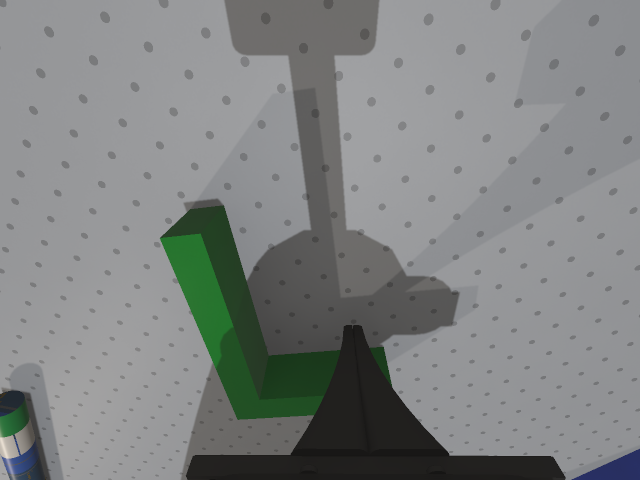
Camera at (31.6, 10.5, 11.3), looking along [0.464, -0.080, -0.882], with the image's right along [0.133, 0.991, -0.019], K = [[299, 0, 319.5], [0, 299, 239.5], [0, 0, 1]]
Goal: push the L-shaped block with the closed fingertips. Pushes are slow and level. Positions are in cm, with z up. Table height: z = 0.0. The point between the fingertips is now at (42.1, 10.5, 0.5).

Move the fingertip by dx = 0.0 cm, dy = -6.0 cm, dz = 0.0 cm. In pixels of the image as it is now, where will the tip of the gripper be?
(231, 338)

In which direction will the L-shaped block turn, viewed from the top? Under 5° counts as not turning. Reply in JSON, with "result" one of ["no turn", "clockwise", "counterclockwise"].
{"result": "no turn"}
